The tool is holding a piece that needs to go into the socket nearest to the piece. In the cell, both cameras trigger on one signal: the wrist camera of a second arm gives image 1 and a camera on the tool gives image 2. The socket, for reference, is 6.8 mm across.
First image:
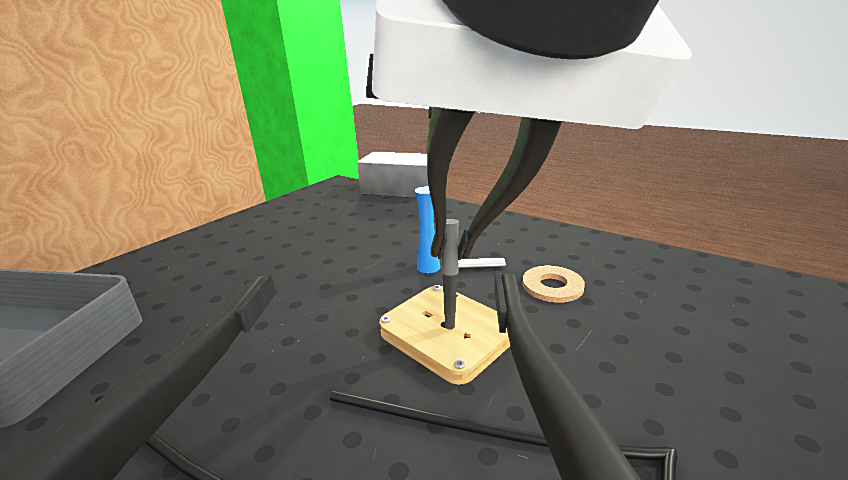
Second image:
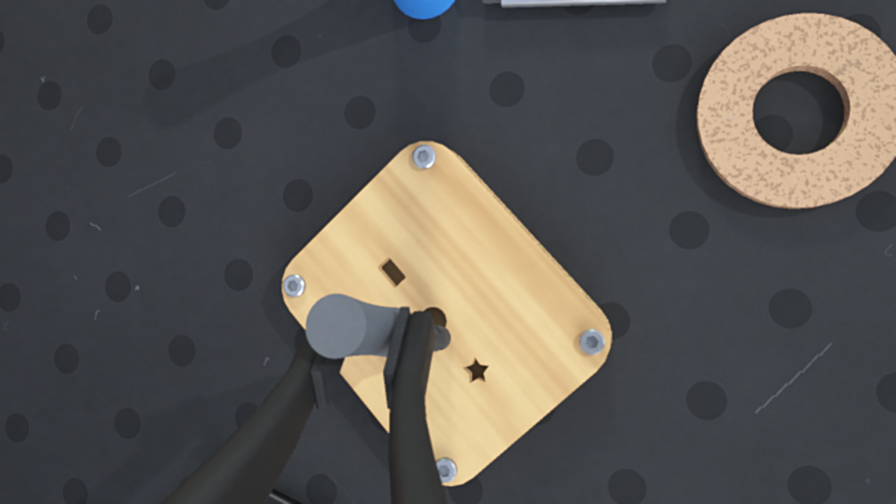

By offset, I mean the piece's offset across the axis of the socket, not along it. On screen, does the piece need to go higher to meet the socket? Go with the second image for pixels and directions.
Yes
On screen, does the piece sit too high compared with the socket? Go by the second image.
No
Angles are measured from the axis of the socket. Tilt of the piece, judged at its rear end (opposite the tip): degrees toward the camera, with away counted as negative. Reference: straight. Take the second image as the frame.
4.1°
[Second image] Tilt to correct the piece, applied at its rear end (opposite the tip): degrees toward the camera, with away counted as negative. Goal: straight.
-4.1°
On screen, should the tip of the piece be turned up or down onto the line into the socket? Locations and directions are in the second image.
up
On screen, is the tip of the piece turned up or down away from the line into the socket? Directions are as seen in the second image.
down
